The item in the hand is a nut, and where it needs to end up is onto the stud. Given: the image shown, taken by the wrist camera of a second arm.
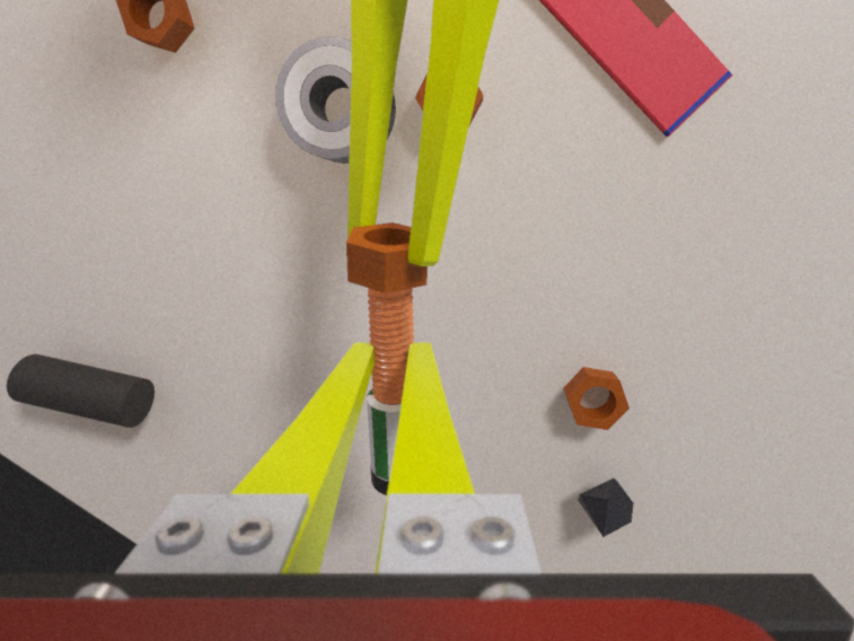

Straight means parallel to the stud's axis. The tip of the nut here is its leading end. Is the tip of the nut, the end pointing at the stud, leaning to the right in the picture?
No

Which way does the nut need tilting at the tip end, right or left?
Right

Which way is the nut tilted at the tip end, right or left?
Left

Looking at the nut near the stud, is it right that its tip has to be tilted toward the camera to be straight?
Yes
